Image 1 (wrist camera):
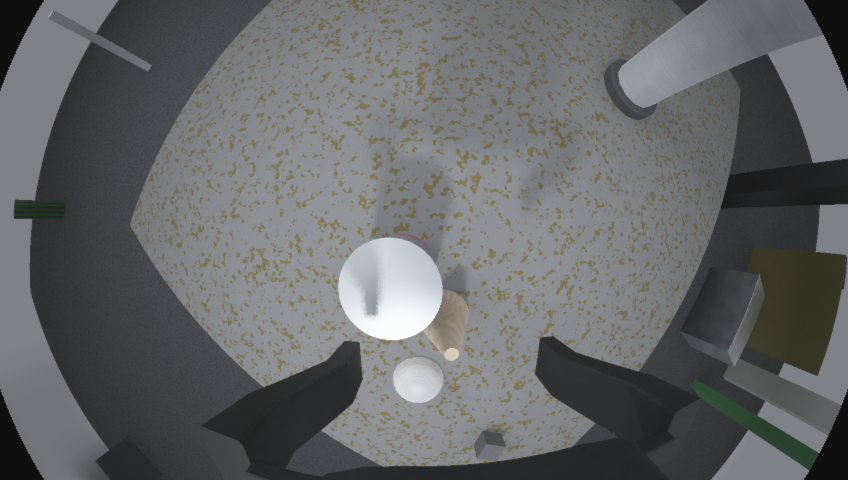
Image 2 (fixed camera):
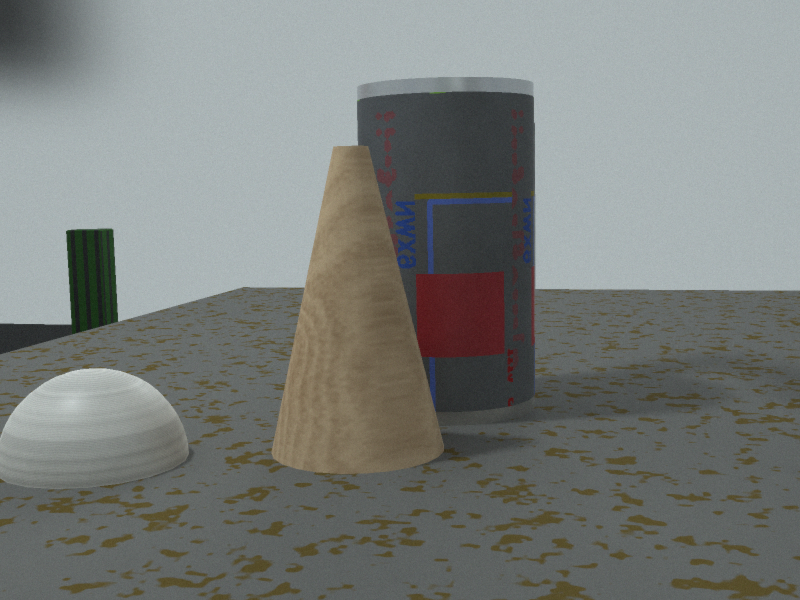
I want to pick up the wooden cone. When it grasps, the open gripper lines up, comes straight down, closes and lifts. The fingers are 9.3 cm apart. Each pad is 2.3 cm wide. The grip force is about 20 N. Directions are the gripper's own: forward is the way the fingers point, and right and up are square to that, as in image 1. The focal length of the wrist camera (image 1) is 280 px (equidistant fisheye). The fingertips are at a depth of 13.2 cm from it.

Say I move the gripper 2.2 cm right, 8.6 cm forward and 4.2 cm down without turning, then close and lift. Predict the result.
A finger catches its edge, and pushes it aside.
